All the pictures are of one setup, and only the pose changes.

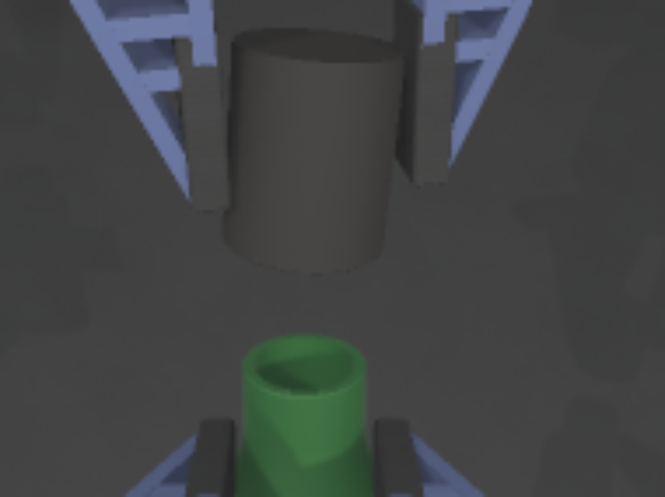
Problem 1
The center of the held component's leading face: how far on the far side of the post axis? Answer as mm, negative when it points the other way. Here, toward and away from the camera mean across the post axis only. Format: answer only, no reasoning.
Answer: 0.3

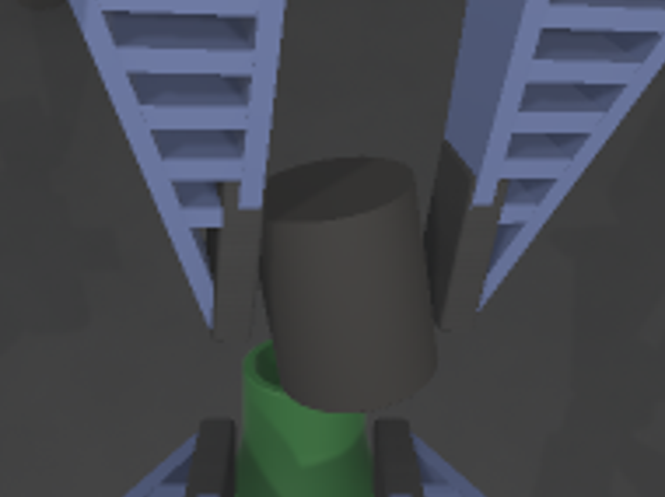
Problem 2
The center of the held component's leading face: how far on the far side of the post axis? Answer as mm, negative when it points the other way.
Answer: -4.4

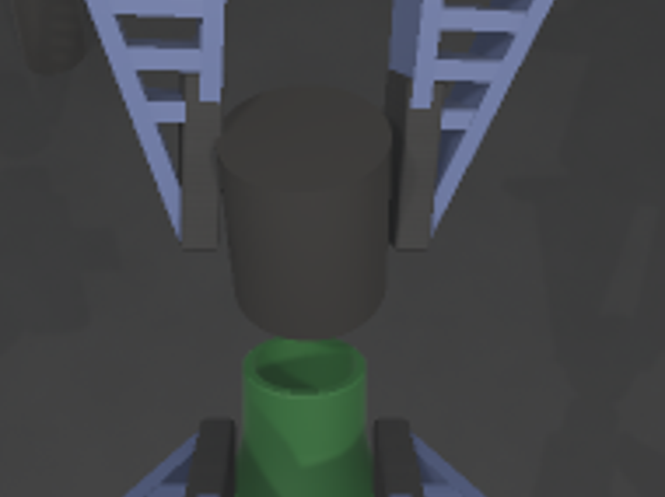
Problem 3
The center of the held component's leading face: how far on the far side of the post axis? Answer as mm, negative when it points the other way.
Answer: 5.3

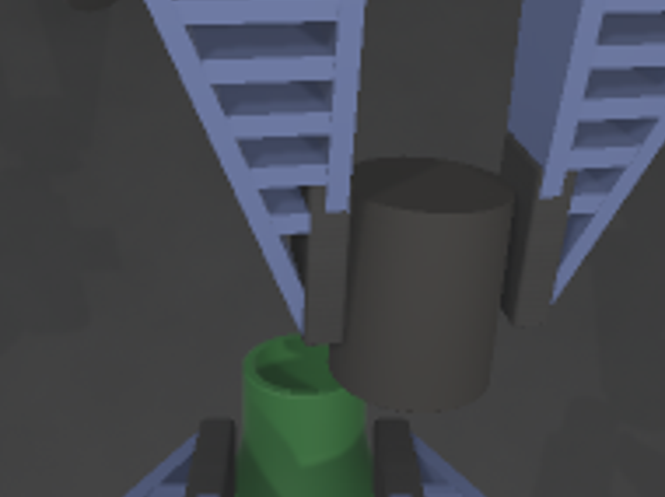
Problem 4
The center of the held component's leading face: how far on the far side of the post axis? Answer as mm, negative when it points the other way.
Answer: -5.0

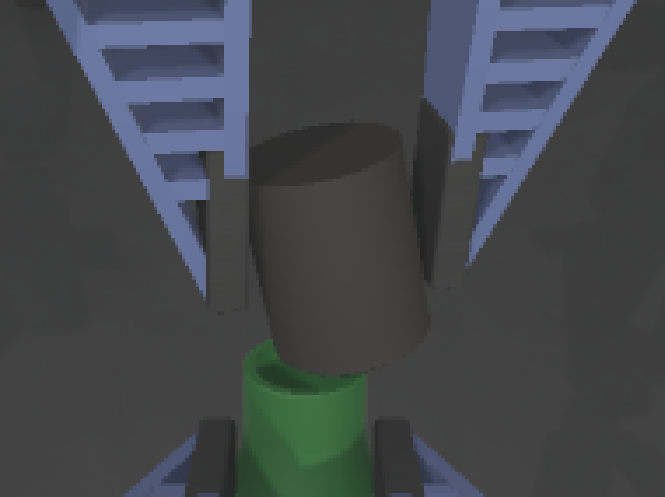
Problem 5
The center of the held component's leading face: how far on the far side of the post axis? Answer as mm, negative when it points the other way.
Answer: -1.9

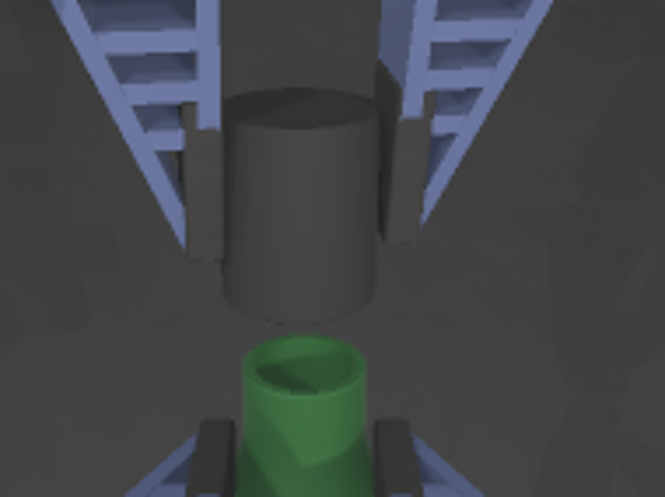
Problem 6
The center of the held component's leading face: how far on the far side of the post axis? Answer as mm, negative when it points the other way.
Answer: 4.2
